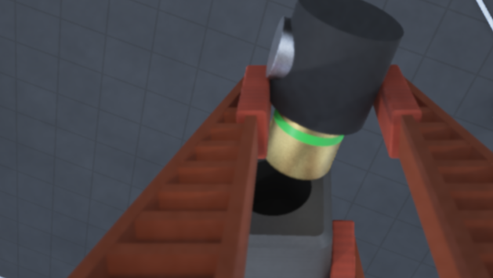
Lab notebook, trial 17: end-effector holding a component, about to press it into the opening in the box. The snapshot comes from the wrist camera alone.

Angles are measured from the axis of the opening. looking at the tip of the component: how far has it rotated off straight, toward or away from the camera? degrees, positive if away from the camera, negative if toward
-8°
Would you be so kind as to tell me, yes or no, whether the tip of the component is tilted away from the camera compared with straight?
No
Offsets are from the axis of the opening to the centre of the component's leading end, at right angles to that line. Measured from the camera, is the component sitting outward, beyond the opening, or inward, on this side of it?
Inward
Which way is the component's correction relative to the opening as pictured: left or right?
Left
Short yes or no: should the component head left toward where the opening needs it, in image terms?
Yes
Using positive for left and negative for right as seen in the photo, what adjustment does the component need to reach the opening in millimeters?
+6.5 mm
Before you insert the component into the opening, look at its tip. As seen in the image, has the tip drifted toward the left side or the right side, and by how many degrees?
The left side, 18 degrees
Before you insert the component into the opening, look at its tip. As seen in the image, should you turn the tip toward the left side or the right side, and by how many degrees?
The right side, 18 degrees
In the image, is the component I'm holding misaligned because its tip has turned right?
No
